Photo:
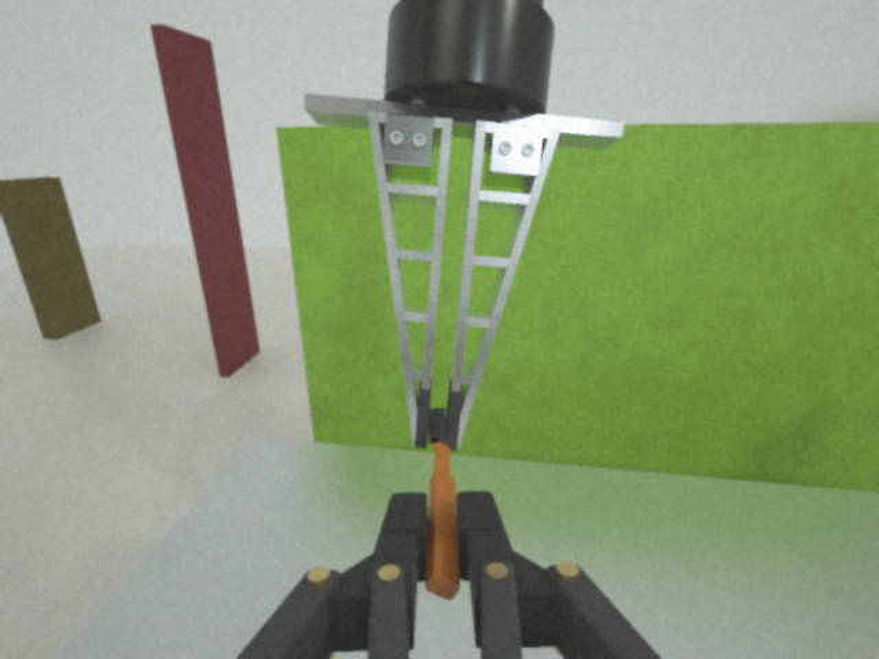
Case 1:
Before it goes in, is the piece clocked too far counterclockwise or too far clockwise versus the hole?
clockwise

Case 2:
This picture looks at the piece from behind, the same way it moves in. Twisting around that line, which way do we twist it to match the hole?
Counterclockwise.

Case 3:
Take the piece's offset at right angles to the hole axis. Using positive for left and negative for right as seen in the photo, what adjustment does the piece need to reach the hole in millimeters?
+1.9 mm

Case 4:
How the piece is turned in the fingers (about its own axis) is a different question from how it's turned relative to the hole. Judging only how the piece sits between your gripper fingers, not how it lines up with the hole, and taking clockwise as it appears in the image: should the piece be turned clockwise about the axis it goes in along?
No

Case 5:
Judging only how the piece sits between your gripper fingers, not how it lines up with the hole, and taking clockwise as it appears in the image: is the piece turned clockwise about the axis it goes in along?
Yes

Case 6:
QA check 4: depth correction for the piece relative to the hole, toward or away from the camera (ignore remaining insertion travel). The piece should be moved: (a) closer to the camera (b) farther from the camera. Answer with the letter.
b

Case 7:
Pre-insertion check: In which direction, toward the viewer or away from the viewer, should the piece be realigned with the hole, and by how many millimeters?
Away from the viewer, 1.9 mm

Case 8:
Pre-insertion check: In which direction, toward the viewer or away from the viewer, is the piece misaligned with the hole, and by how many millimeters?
Toward the viewer, 1.9 mm
